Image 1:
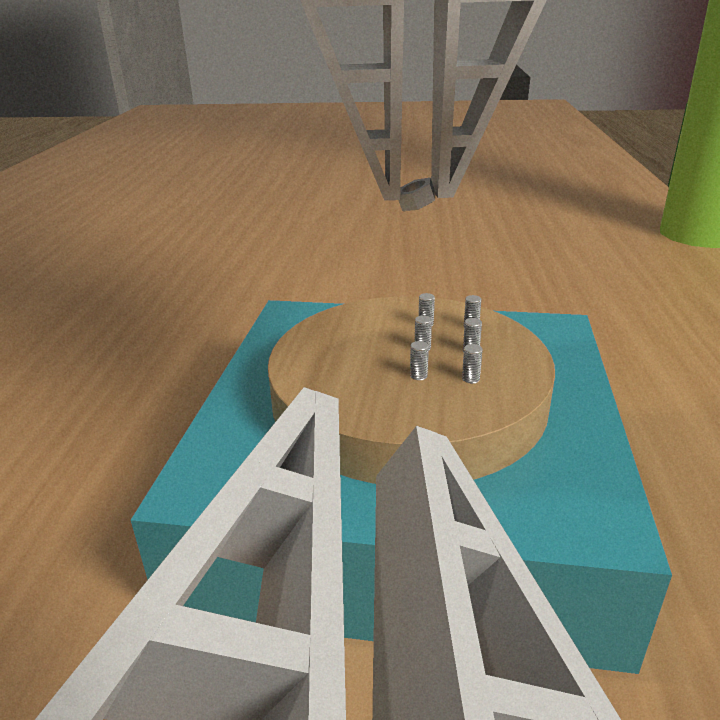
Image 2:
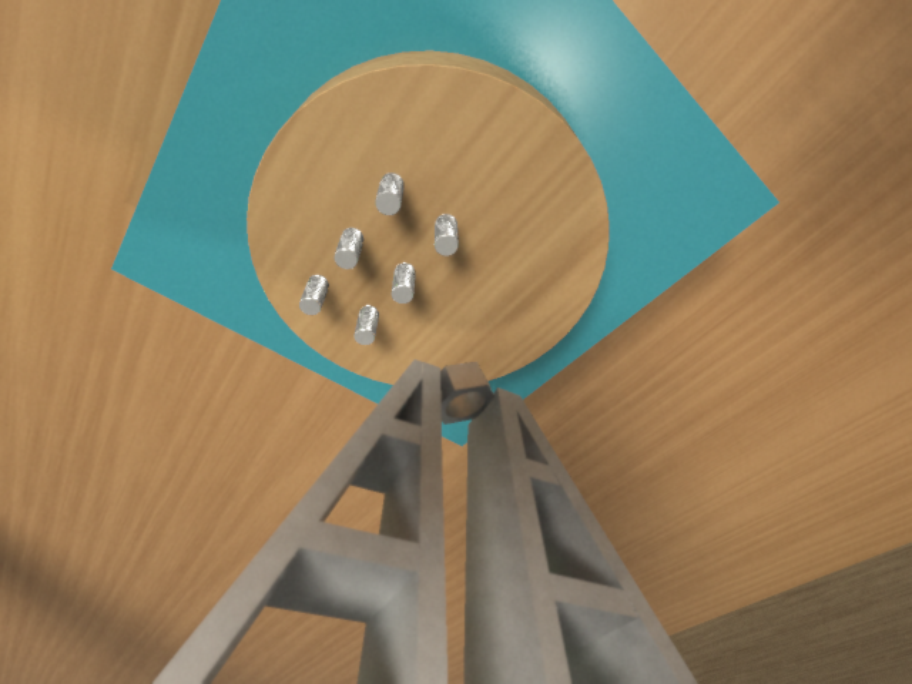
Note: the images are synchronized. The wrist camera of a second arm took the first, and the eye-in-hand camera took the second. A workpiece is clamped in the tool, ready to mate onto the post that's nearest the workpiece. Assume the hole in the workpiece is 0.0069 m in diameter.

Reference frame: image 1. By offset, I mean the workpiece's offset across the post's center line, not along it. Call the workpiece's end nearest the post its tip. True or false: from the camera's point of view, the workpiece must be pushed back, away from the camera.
True

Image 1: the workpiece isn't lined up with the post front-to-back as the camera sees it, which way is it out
forward, toward the camera

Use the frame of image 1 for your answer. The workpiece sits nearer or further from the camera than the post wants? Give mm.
Nearer, 0.9 mm.

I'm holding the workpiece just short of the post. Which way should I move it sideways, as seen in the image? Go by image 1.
Right.

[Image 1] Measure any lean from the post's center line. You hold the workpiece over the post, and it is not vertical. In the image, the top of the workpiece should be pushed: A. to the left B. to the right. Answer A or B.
B

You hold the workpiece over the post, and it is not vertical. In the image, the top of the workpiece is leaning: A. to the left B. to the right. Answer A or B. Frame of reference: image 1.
A
